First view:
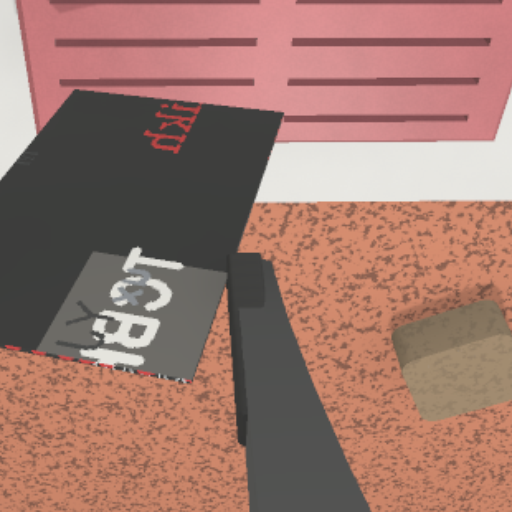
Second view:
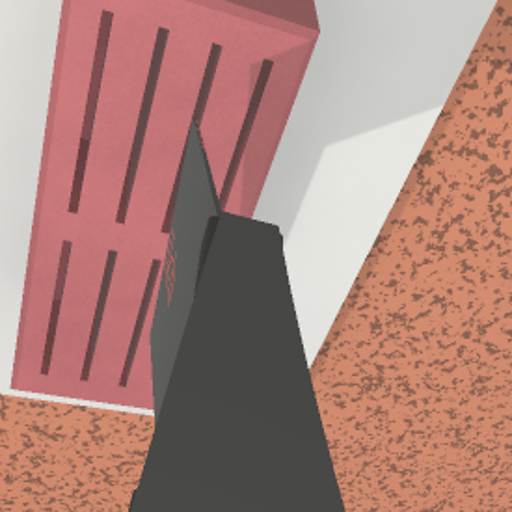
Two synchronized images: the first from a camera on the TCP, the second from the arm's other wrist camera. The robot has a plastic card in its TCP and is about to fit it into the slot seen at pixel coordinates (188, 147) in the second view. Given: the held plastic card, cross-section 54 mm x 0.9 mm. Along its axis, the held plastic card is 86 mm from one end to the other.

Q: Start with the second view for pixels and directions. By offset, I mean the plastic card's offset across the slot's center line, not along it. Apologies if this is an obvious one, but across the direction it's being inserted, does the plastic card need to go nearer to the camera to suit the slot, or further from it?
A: nearer
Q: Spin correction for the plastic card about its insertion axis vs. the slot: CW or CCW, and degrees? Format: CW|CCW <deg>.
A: CW 1.9
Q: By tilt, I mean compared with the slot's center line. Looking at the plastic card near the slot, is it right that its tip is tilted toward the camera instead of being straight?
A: No
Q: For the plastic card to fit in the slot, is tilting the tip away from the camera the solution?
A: No
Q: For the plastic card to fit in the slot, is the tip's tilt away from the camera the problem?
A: Yes
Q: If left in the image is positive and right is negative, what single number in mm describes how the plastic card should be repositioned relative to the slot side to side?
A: -3.4 mm
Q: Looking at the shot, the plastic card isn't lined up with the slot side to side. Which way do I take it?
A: Right
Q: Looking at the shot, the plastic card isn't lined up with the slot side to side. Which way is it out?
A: Left
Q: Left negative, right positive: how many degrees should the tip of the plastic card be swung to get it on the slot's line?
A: 3.8°
